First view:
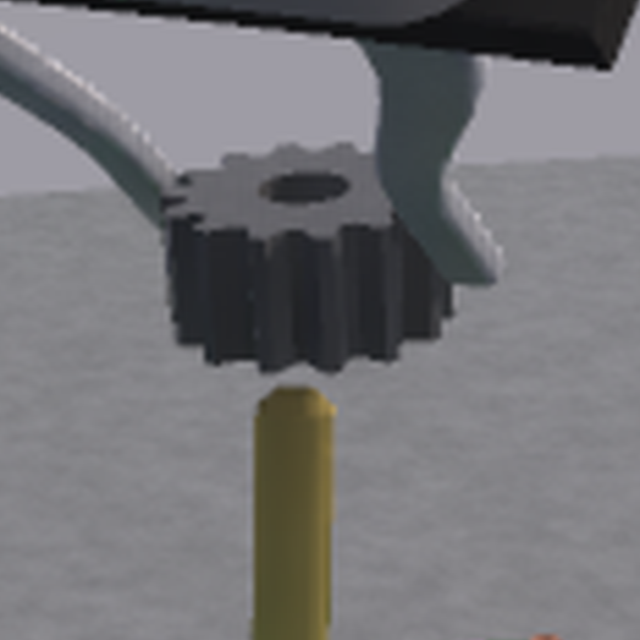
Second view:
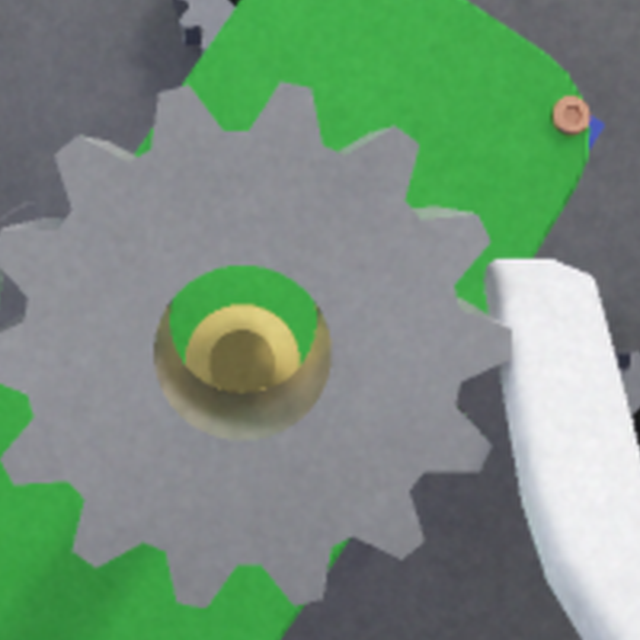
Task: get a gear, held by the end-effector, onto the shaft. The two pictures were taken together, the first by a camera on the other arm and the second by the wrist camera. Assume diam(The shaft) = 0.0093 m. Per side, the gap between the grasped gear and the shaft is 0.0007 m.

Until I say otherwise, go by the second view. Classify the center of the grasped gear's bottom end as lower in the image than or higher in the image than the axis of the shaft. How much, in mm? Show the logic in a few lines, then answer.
Leading end at (243, 320), shaft at (242, 362)
Gap along the axis ≈ 8.2 mm
Pushed straight on, it lands at (243, 322)
Its miss has a component of 40.1 px up in the image
Scale that way ≈ 12.47 px/mm
Offset = 40.1 / 12.47 = 3.2 mm
=> higher, 3.2 mm
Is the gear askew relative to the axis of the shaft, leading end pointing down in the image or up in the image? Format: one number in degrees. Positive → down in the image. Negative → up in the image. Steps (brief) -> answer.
Leading end at (243, 320)
10 mm back along its center line: (243, 339)
If it were straight, that would be at (243, 318)
The difference has a component of 21.0 px down in the image
At about 15.28 px/mm, that's 21.0 / 15.28 = 1.4 mm
Its tail end leans asin(1.4 / 10) = 8° that way, so its leading end points up in the image
=> -8
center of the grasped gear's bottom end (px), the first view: (312, 317)
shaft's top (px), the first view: (295, 391)
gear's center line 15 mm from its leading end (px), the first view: (304, 197)
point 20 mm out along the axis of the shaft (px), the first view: (298, 225)
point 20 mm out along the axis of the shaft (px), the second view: (242, 368)
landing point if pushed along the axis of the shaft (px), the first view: (311, 384)
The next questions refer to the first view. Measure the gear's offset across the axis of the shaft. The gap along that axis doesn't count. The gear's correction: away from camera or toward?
Toward the camera.
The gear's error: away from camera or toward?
Away from the camera.
